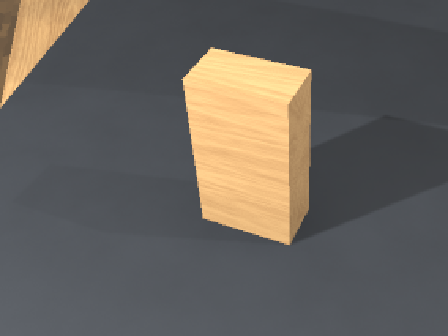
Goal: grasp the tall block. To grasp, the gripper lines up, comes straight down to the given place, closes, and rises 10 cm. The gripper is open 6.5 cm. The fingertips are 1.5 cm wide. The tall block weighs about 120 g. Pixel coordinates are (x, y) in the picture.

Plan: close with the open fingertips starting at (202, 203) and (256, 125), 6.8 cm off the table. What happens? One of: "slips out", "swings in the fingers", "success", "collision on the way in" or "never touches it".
collision on the way in
